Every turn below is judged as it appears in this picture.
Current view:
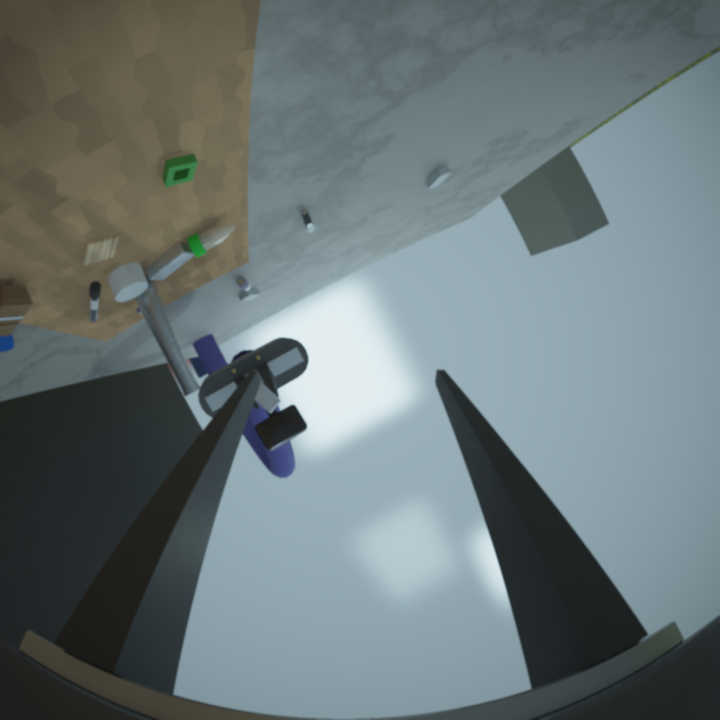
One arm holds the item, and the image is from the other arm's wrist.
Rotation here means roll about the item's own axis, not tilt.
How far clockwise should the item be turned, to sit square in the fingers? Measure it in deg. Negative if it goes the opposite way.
20
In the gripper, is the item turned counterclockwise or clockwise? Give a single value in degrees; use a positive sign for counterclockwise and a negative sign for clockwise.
20
